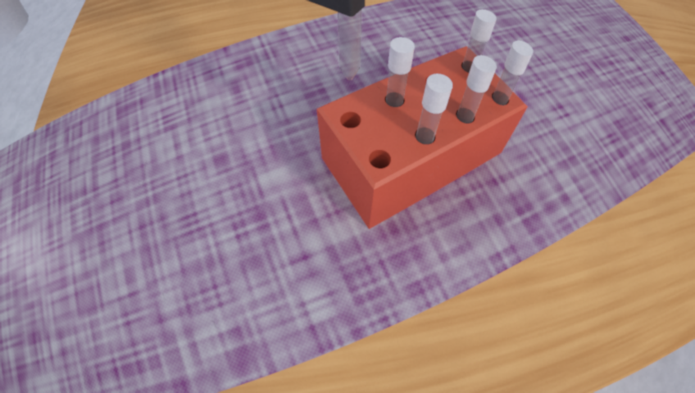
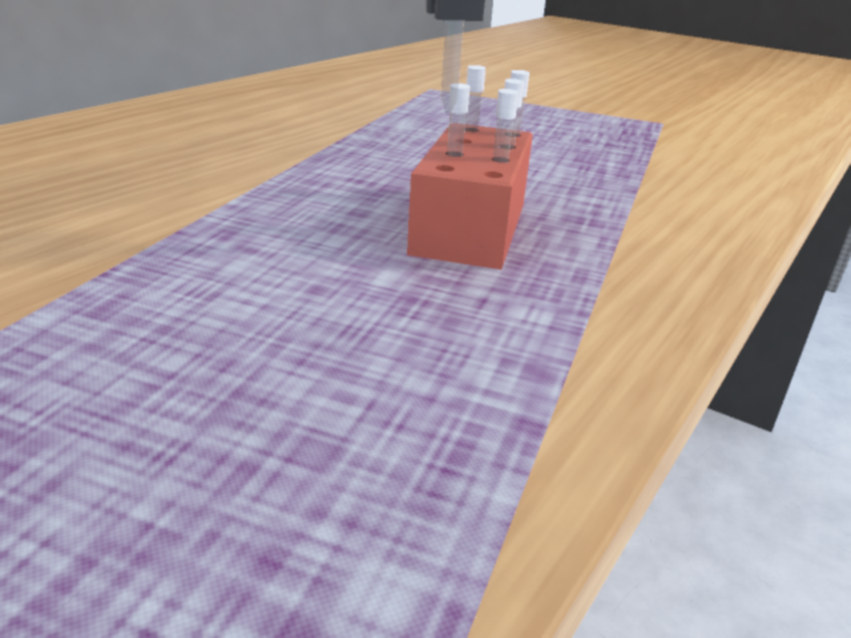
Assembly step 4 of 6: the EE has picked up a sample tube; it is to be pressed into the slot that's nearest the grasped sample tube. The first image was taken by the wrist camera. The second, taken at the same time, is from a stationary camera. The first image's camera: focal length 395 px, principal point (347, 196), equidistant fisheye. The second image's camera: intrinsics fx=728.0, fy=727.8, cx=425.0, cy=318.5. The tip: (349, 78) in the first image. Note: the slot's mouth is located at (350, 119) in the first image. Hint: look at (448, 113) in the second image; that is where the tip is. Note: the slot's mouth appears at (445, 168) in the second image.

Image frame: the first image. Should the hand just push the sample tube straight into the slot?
Yes. It's lined up and straight, so guide it straight in.
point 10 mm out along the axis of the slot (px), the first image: (350, 106)
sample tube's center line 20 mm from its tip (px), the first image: (349, 43)
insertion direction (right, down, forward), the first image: [0.00, 0.45, 0.90]
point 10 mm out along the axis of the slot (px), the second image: (446, 149)
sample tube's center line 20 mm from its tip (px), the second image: (451, 72)
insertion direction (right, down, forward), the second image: [-0.06, 0.86, 0.51]
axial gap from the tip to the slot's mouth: 28.9 mm
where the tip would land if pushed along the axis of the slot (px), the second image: (444, 168)
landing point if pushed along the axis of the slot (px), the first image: (349, 119)
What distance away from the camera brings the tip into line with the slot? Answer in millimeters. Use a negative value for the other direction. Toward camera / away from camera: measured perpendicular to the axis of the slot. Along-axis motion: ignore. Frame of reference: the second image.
0.2
